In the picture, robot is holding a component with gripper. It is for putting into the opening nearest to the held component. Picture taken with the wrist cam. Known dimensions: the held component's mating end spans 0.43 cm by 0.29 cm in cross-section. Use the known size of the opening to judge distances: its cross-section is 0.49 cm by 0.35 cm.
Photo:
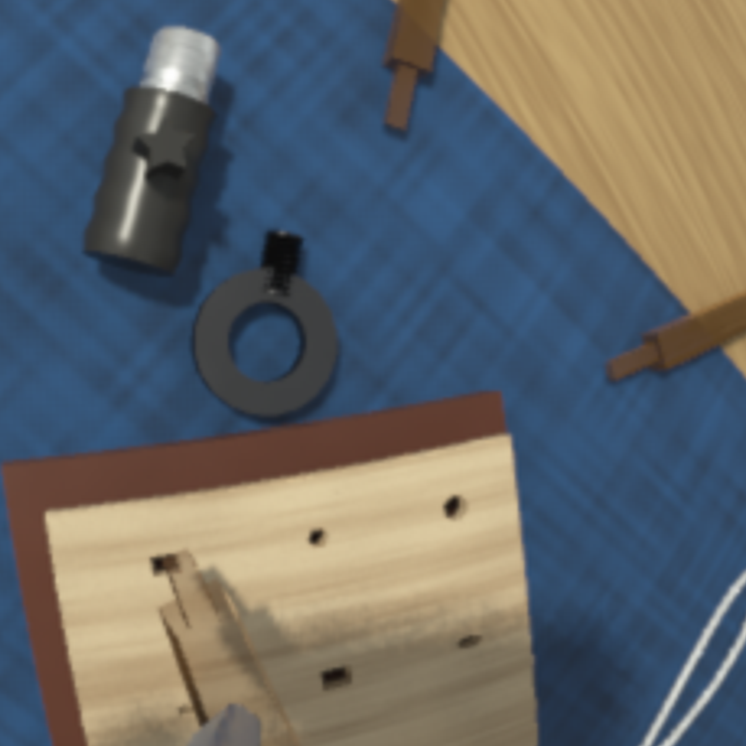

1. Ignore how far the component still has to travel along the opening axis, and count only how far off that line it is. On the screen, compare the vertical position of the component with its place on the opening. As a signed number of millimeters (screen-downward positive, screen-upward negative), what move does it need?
+3.9 mm
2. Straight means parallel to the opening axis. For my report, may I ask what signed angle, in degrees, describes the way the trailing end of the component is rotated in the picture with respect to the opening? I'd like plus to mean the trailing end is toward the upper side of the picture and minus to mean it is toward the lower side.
-16°
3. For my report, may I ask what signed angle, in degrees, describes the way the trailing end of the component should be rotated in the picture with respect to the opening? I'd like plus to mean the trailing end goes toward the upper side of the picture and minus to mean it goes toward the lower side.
+16°
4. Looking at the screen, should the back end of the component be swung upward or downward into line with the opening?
upward
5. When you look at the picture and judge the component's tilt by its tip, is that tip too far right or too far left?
The tip is too far left.
